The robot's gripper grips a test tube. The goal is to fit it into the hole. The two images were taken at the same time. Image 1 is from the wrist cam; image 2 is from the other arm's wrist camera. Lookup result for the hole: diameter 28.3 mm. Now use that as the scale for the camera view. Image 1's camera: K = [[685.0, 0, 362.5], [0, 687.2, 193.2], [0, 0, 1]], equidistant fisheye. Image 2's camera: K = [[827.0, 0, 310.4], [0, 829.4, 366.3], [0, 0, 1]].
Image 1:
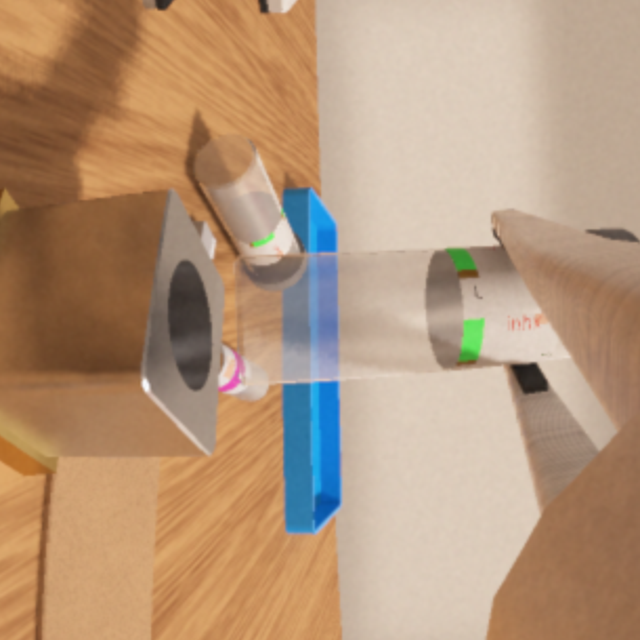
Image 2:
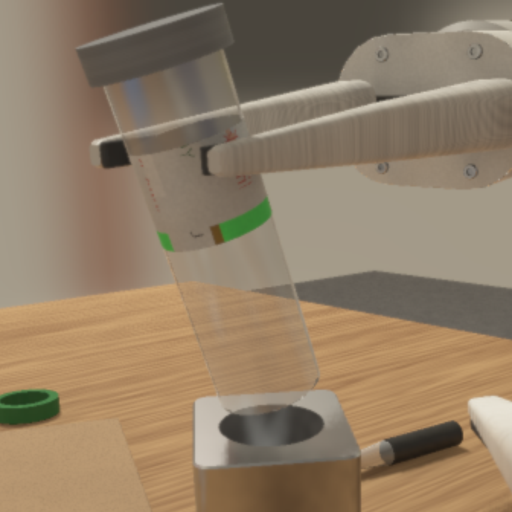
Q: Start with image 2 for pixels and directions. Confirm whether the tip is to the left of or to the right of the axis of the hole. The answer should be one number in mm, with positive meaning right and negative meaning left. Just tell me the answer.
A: 0.1
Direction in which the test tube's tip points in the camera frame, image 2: [0.26, 0.86, 0.44]
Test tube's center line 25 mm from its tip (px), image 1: x=353, y=315
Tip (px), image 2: x=270, y=389
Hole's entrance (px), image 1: x=192, y=325
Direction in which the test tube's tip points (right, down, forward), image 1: [-0.98, 0.02, -0.20]
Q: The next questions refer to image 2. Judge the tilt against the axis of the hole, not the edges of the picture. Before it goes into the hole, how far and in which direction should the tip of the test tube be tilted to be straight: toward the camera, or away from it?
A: 7° toward the camera
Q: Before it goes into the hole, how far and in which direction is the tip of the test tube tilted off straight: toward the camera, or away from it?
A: 7° away from the camera
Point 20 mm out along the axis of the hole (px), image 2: x=269, y=352
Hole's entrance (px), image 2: x=271, y=424
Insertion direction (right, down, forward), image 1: [-0.99, 0.12, 0.06]
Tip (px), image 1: x=236, y=320
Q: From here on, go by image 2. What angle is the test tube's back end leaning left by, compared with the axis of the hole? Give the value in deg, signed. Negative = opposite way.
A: 15
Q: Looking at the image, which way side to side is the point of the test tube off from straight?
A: Right
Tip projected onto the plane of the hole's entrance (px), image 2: x=271, y=424
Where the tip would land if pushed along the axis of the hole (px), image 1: x=191, y=324
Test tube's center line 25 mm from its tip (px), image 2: x=242, y=304
